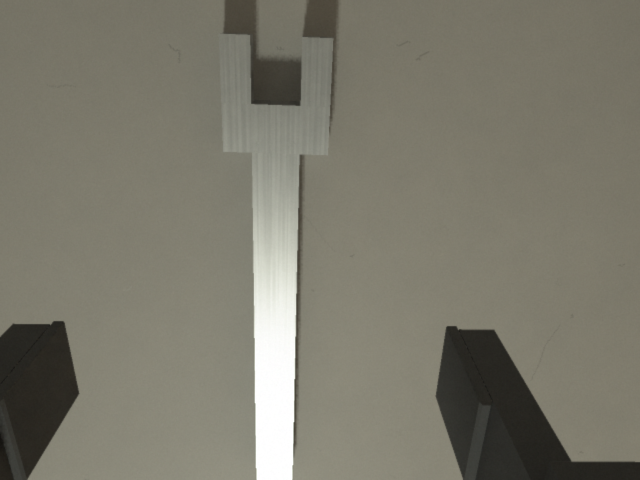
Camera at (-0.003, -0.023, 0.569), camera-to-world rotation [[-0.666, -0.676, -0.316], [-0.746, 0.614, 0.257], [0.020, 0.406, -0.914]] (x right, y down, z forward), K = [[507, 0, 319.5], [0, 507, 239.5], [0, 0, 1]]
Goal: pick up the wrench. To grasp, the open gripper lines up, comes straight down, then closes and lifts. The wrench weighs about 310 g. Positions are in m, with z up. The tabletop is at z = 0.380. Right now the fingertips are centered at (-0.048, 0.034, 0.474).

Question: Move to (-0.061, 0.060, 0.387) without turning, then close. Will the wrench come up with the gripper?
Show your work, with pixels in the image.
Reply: Open fingertips: (150, 279) and (355, 282)
Their height above the table: 0.007 m
Way in: clear.
The fingers overlap it by 0.003 m from their tips.
Width at the pads: 0.016 m
Once gripped, the pads press on it head-on.
Weight: about 310 g
Center of mass: (275, 278), 0.000 m horizontally from the middle of where it's gripped
The pads can hold that.
Answer: Yes
